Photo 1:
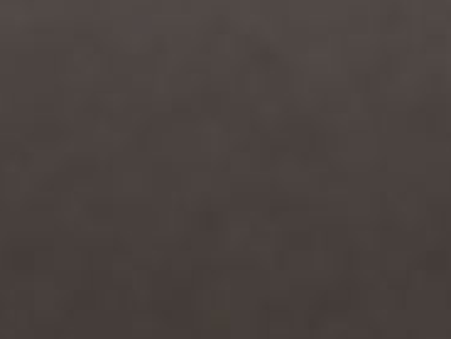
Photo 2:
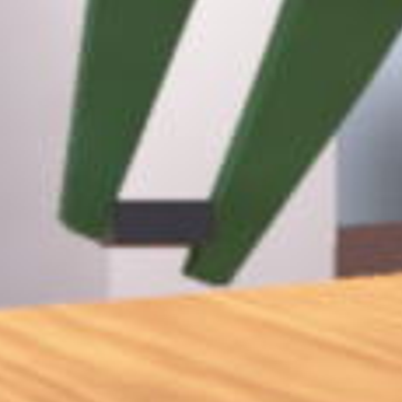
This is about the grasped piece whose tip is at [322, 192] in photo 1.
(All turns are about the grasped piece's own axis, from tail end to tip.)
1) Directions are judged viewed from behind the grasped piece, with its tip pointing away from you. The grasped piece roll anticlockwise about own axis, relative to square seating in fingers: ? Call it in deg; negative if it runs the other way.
-22
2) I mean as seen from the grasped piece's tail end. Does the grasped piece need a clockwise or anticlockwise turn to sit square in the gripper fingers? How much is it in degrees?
22 deg anticlockwise
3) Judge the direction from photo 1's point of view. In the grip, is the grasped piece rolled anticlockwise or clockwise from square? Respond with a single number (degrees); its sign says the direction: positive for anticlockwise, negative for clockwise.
-22
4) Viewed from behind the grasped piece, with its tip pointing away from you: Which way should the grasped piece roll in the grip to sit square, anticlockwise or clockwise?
Anticlockwise
